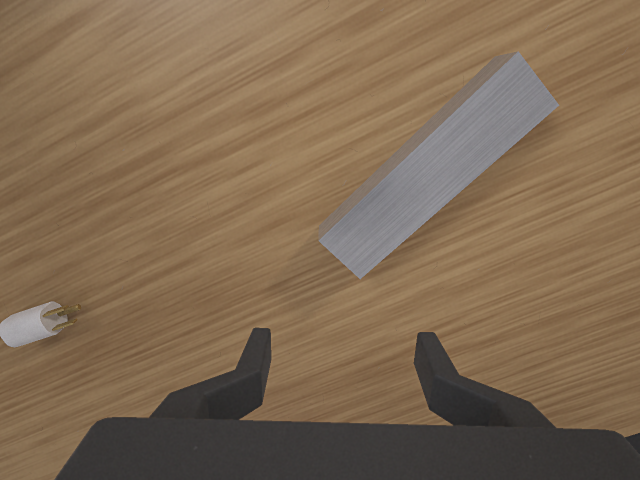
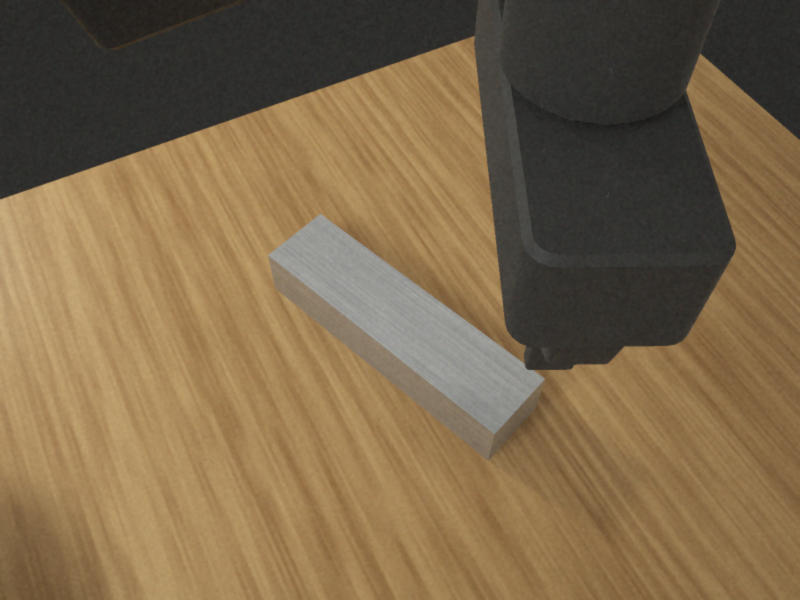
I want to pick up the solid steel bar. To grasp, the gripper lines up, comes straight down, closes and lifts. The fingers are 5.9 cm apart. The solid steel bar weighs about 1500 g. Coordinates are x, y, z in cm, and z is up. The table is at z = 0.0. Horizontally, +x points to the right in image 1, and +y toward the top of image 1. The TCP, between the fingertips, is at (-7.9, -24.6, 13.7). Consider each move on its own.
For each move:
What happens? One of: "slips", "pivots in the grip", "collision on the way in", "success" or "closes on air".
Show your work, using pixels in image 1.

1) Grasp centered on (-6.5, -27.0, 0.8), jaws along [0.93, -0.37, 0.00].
Open fingertips: (317, 254) and (390, 281)
Their height above the table: 0.8 cm
Way in: clear.
The fingers overlap it by 2.3 cm from their tips.
They meet a corner or a slope.
That's too steep for friction to hold.
Answer: slips

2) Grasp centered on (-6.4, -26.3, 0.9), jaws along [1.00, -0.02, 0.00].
Open fingertips: (315, 258) and (396, 260)
Their height above the table: 0.9 cm
Way in: clear.
The fingers overlap it by 2.2 cm from their tips.
They meet a corner or a slope.
That's too steep for friction to hold.
Answer: slips
